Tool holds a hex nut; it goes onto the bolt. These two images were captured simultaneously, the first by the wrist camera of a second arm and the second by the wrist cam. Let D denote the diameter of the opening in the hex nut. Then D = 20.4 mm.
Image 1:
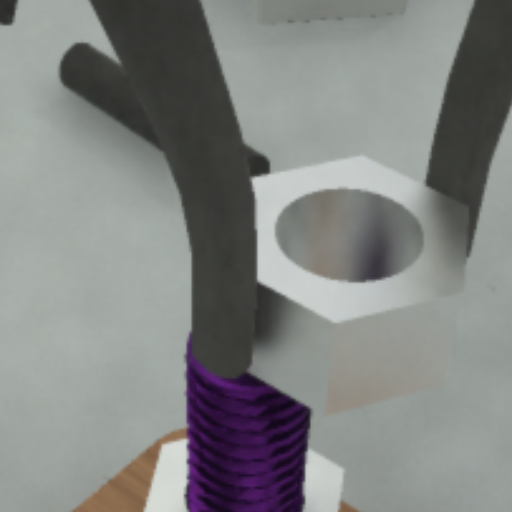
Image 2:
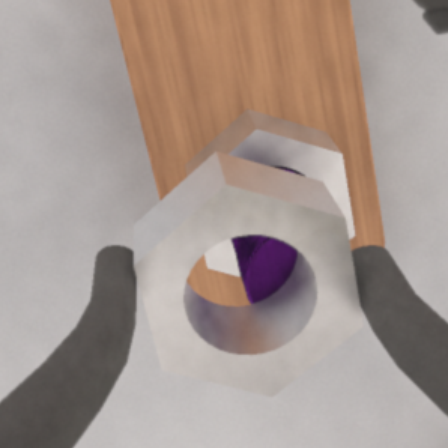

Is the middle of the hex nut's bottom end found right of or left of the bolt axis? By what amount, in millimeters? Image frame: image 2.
8.6 mm left
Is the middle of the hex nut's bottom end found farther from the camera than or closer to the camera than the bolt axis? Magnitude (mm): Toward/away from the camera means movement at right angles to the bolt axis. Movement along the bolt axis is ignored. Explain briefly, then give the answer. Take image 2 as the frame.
Image 2: leading end at (238, 252), bolt at (300, 281)
Image 1: leading end at (338, 329), bolt at (252, 343)
Let g be the gap along the axis, d the offset away from image 2's camera, and s the offset to the right in image 2
s ≈ -8.6 mm
In image 2 it looks -8.3 mm out along the axis: 0.45 g + 0.89 d + 0.05 s = -8.3
In image 1 it looks 2.7 mm out along the axis: 0.75 g + 0.34 d - 0.57 s = 2.7
Solving: g = 1.4 mm, d = -9.5 mm
So: 9.5 mm closer
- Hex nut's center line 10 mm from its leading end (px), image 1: (344, 274)
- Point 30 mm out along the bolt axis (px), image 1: (261, 164)
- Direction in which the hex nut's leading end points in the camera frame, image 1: [-0.04, 0.60, 0.80]
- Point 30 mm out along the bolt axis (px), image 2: (336, 370)
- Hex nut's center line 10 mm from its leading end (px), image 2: (245, 277)
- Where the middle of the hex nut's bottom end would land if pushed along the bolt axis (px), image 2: (237, 249)
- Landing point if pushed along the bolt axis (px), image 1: (337, 336)
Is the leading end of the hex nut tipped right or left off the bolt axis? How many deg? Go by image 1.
0 deg
